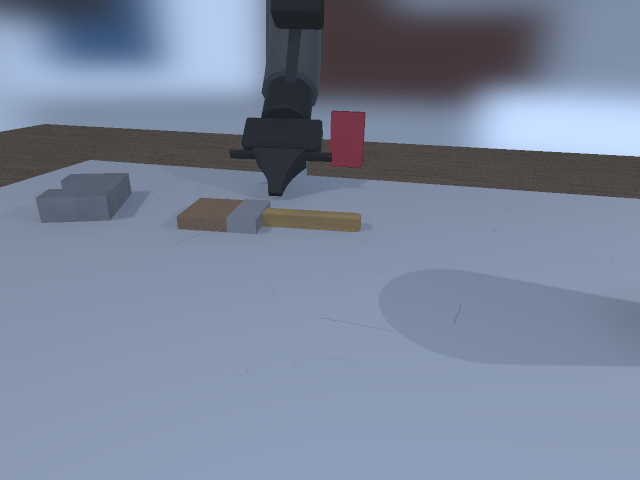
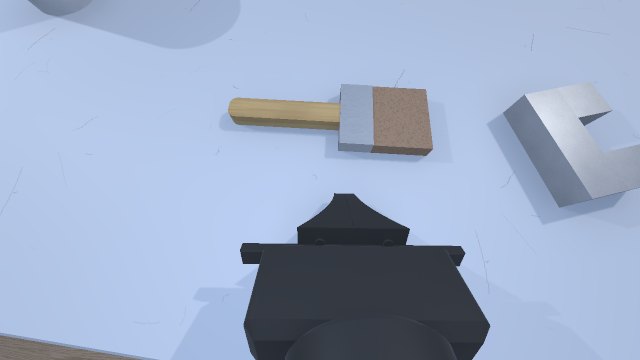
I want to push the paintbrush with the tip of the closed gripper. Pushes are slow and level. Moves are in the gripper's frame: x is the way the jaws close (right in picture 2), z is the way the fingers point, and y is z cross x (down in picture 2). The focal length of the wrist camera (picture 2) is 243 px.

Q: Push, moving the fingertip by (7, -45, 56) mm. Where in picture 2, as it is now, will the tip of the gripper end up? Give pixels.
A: (349, 113)

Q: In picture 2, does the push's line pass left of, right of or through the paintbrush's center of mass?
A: Through it

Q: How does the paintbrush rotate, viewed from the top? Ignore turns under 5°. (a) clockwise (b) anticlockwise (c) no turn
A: c
